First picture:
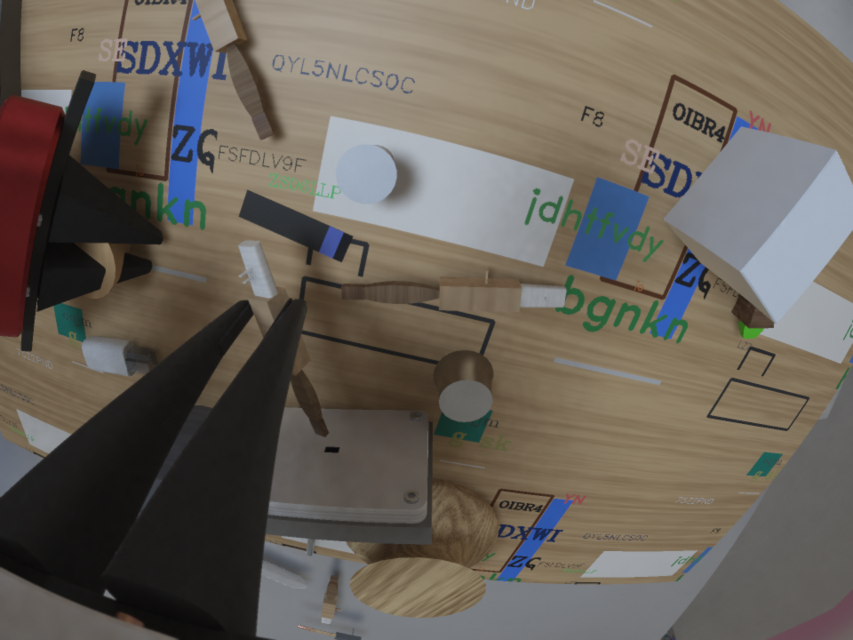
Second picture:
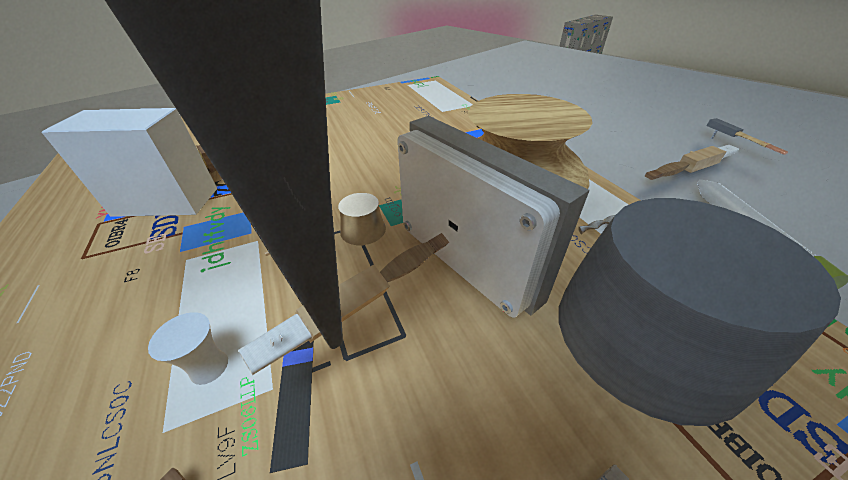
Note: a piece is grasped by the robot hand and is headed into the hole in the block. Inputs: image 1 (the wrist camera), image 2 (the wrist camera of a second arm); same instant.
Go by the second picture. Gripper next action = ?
Swing the piece's back end 9° away from the camera, pivoting on its tip. Twist it 27° counterclockwise, as seen from its back end. Shift the piece 3.2 mm up in the image and 1.1 mm away from the camera. Then guide it straight in.
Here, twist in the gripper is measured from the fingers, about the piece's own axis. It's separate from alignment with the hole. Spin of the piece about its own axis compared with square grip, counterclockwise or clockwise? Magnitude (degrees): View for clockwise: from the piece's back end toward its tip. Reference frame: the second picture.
27° clockwise
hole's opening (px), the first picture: [332, 449]
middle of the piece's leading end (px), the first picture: [322, 433]
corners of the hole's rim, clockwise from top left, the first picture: [326, 446], [339, 447], [338, 452], [324, 451]
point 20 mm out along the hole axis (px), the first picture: [324, 413]
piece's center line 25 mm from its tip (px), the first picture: [303, 390]
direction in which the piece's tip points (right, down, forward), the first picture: [0.14, 0.82, 0.56]
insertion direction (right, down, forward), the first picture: [0.02, 0.88, 0.47]
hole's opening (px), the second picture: [453, 225]
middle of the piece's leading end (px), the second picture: [444, 239]
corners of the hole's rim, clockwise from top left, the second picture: [448, 220], [457, 226], [457, 231], [448, 225]
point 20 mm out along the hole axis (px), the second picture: [418, 245]
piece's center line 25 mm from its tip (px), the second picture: [402, 264]
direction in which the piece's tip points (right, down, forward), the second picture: [0.70, -0.40, 0.59]
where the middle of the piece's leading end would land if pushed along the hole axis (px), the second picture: [457, 231]
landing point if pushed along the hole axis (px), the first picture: [325, 447]
